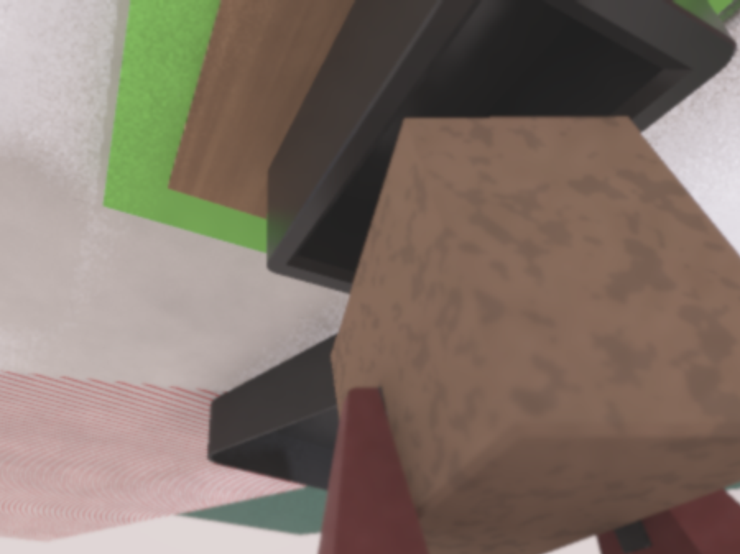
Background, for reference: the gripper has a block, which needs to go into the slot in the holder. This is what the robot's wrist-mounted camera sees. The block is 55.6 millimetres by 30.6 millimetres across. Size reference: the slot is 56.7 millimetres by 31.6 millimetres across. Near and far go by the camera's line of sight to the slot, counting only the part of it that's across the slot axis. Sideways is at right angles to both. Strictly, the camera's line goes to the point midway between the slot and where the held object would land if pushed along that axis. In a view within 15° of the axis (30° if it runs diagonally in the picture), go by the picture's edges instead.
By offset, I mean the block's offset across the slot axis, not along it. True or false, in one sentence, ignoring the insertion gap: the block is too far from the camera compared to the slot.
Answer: True, it is too far from the camera.
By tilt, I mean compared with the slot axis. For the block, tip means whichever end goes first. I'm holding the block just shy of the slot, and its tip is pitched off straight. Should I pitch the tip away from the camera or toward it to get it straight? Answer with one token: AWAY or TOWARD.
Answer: TOWARD
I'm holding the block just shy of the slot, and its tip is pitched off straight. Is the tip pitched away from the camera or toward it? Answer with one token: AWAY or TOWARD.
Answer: AWAY
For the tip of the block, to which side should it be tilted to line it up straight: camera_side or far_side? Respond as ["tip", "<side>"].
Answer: ["tip", "camera_side"]
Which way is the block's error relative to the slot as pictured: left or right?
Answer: Left
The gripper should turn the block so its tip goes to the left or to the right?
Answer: So the tip goes to the right.
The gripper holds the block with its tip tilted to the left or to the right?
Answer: The tip is tilted to the left.
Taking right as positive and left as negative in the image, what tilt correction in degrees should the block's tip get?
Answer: 5°
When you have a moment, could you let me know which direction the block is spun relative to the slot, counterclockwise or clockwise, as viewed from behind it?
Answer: Counterclockwise
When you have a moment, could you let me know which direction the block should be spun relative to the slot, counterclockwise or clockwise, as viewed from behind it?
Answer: Clockwise
